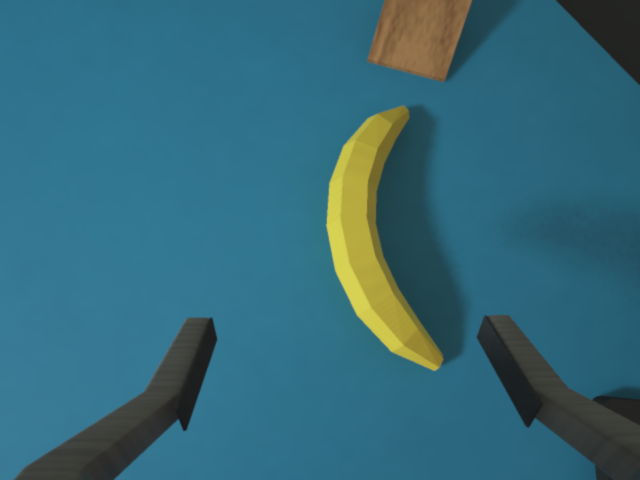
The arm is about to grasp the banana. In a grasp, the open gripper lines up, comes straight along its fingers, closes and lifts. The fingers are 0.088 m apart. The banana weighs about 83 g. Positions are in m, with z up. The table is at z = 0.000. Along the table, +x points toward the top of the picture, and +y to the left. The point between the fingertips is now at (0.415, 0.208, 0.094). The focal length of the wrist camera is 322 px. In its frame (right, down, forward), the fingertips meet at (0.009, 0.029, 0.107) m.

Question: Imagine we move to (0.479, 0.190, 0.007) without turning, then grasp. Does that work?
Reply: Yes.

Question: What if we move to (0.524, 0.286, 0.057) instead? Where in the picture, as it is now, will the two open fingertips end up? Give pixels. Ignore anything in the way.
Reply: (102, 110) and (271, 110)
